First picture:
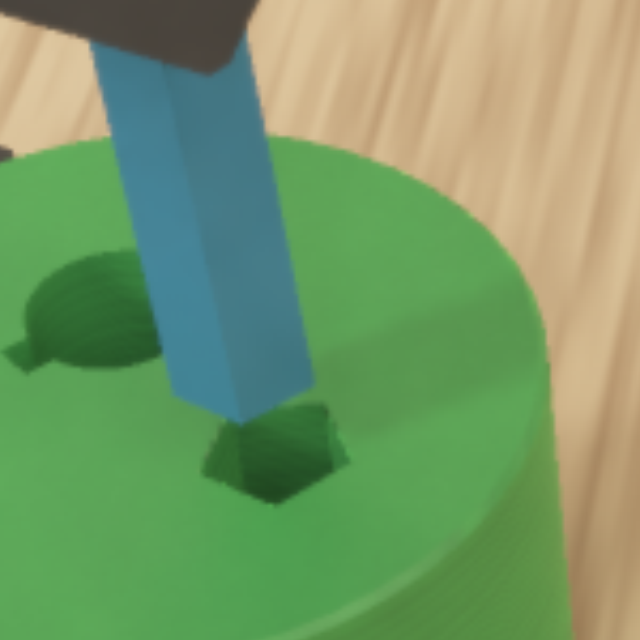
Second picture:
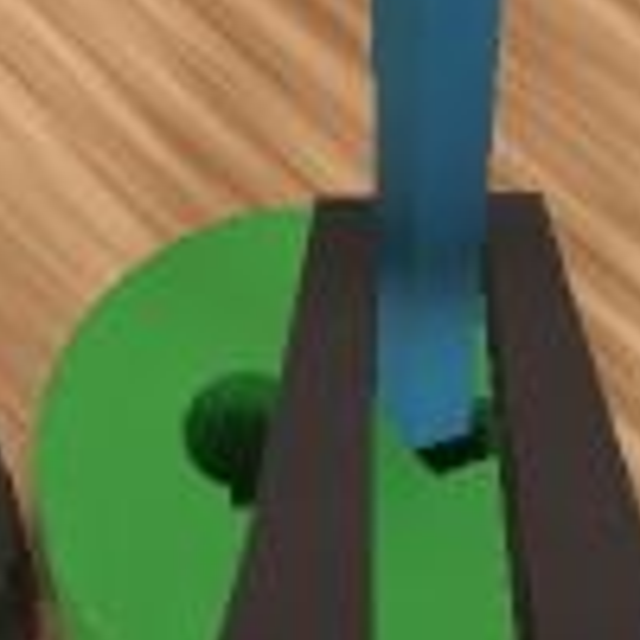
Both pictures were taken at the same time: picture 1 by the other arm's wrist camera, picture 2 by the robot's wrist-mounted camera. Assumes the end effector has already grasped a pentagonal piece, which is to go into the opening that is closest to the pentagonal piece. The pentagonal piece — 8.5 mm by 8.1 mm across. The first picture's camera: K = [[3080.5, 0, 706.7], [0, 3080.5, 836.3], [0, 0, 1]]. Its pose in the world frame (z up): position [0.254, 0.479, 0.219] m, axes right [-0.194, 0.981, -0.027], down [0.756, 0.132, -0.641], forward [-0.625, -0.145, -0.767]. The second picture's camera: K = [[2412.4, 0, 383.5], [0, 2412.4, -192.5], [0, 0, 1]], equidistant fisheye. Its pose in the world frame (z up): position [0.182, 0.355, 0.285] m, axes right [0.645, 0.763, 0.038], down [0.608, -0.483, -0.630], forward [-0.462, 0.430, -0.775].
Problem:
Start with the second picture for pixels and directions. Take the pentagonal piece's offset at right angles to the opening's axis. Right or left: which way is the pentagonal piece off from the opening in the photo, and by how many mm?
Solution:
Left, 2.2 mm

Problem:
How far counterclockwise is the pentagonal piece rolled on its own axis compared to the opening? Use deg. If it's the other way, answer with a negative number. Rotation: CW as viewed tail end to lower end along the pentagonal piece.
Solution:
-2.1

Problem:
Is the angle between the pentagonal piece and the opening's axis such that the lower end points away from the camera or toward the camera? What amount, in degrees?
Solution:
Away, 0.6 deg
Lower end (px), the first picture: (246, 378)
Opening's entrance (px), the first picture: (275, 449)
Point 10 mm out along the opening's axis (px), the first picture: (252, 322)
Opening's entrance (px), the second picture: (449, 426)
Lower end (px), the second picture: (427, 406)
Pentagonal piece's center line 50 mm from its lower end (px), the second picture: (438, 102)
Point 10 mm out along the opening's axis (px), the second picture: (457, 378)
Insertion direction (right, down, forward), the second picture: [-0.04, 0.63, 0.78]
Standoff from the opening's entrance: 0.42 cm
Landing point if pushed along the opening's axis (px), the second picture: (424, 426)
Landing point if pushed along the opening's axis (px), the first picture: (256, 430)

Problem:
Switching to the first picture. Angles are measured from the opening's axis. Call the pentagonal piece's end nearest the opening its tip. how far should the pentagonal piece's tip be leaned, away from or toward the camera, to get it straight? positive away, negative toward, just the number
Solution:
+1.8°

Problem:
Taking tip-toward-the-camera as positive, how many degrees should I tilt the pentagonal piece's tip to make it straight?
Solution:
-1.8 degrees
